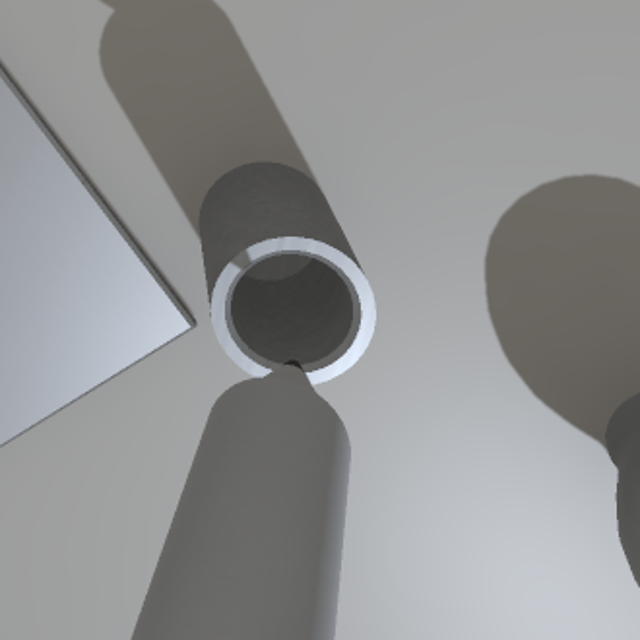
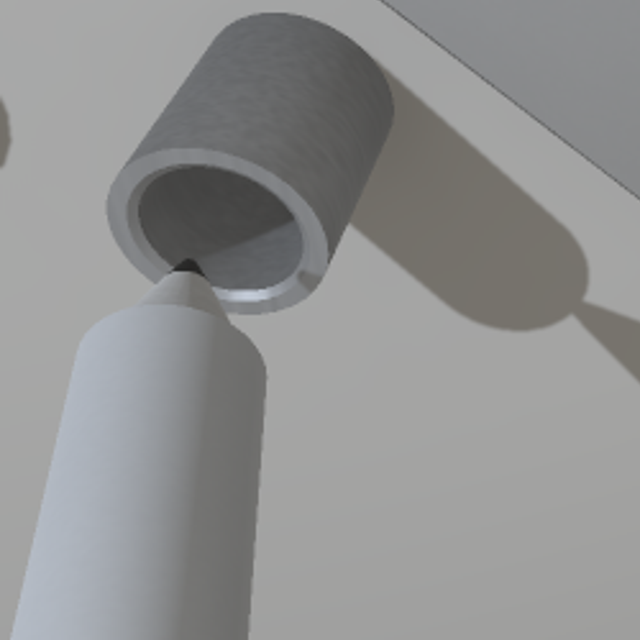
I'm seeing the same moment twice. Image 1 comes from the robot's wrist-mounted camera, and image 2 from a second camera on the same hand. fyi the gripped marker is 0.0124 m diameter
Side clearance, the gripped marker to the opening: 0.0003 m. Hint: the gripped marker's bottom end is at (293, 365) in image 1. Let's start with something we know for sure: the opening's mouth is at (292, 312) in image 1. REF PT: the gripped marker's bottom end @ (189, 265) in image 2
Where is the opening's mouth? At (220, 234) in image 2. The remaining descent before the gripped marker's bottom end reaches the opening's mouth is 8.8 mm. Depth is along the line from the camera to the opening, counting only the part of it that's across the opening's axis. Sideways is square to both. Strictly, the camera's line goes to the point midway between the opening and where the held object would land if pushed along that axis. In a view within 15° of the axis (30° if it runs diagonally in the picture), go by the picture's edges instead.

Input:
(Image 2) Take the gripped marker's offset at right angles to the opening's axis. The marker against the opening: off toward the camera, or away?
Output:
toward the camera
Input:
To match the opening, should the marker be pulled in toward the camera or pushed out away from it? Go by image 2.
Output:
Pushed out
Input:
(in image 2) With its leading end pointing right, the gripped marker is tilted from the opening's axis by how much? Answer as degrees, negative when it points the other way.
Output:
-9
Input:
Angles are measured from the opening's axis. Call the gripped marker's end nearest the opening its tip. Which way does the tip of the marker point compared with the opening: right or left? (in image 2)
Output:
Left
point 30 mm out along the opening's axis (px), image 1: (336, 457)
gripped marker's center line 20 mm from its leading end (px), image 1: (272, 461)
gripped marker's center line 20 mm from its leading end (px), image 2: (170, 394)
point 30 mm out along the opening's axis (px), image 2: (106, 433)
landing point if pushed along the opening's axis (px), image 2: (219, 214)
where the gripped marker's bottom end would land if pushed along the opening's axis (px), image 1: (283, 329)
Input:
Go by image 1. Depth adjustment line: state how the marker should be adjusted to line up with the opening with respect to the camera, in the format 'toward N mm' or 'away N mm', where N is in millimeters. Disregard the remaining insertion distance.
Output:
toward 1.7 mm
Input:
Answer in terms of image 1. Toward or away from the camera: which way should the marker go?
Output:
Toward the camera
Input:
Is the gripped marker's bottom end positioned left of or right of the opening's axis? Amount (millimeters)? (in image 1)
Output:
1.4 mm left
